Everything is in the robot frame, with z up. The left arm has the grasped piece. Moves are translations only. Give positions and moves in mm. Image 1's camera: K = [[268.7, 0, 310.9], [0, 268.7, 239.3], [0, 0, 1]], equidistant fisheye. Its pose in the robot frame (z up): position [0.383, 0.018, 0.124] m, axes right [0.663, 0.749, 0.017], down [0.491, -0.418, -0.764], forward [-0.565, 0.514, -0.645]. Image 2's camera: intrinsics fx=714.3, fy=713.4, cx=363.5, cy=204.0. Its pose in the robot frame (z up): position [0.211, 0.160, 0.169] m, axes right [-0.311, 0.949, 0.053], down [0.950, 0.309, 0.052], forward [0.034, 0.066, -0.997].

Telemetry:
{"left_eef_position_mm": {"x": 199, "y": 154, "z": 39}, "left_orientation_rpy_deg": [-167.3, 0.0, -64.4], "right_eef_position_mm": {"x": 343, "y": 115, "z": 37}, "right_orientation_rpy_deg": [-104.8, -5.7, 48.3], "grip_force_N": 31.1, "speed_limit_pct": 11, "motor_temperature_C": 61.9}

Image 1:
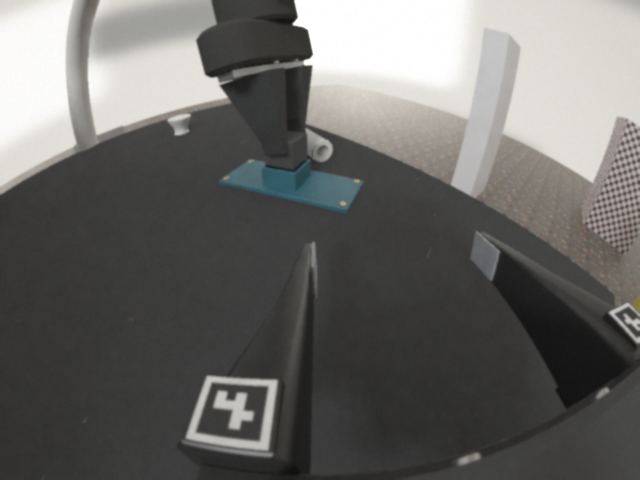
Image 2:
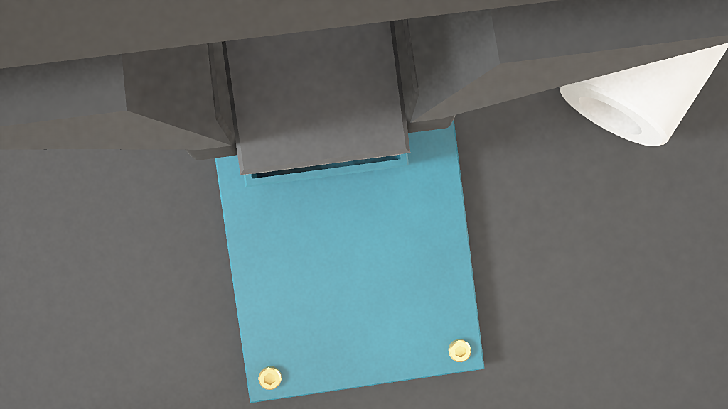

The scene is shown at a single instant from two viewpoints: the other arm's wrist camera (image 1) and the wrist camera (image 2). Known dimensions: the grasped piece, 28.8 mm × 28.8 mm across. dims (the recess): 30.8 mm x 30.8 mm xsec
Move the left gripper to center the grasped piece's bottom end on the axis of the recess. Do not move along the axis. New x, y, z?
{"x": 199, "y": 154, "z": 39}
